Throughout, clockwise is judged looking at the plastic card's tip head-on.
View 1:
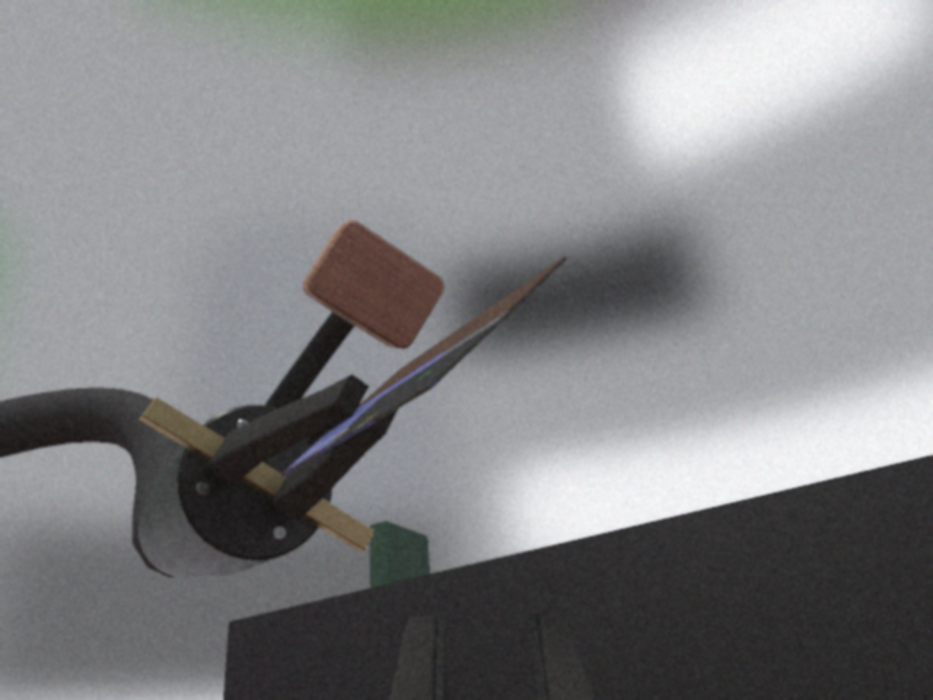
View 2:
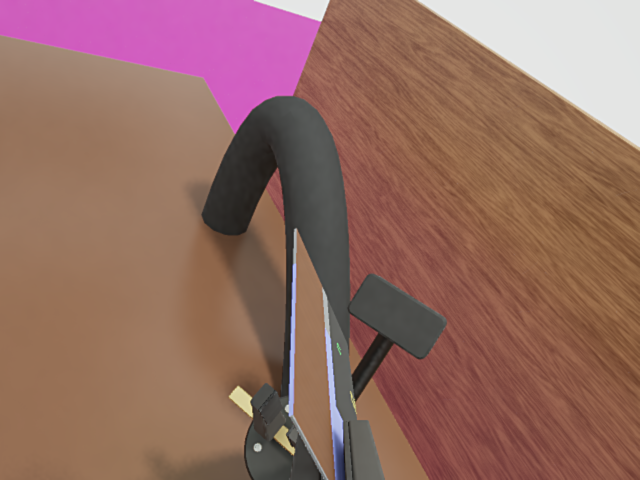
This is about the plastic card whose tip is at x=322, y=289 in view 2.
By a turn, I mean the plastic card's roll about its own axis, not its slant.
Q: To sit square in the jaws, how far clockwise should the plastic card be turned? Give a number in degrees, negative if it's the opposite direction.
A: -18
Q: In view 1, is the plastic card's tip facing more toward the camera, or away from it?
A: toward
